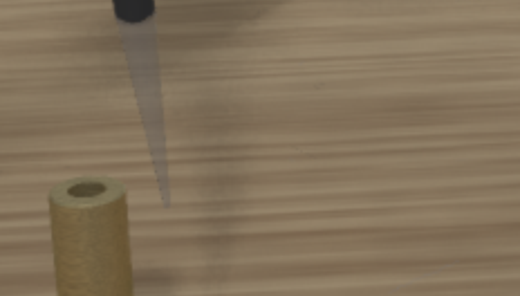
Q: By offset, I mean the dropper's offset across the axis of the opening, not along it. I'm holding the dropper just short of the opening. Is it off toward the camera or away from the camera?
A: It's off toward the camera.
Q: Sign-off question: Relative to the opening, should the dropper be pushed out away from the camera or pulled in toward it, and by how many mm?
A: Out away from the camera, 11.3 mm
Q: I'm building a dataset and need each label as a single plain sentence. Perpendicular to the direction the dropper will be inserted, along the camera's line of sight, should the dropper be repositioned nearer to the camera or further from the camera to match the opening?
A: It should be repositioned further from the camera.
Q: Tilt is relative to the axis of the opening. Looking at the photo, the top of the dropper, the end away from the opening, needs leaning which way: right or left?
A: right
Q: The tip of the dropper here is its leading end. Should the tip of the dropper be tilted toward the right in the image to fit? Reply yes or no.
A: no
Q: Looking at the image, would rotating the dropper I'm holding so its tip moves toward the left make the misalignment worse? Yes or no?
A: No
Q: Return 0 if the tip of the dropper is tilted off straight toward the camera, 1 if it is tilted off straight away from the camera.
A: 1
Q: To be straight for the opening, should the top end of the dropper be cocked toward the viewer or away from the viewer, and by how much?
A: Away from the viewer, 16°
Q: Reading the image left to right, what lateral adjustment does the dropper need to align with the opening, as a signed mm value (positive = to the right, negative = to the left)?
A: -13.9 mm
